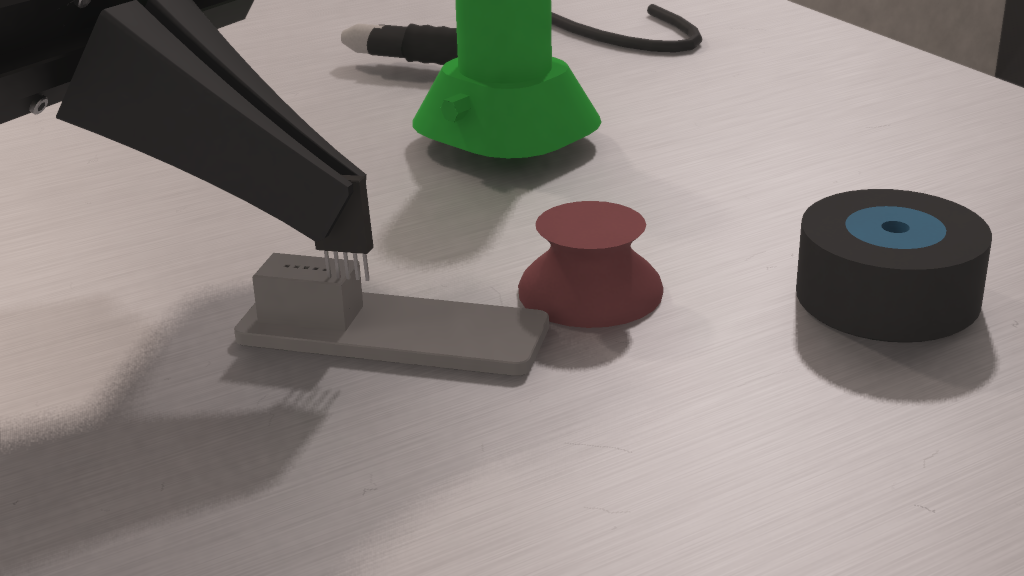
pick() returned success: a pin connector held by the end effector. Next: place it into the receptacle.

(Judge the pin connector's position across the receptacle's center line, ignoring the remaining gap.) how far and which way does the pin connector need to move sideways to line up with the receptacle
10 mm left
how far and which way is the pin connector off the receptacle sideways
10 mm right
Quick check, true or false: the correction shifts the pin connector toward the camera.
False
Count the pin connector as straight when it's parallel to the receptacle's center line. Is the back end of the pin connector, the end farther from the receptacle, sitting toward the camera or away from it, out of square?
Away from it
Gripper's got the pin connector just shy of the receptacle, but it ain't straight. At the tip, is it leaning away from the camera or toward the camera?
Toward
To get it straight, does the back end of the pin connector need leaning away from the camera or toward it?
Toward the camera
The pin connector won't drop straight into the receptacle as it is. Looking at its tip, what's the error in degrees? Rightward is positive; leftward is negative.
+2°
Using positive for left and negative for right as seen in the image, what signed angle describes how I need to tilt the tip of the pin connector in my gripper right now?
2°
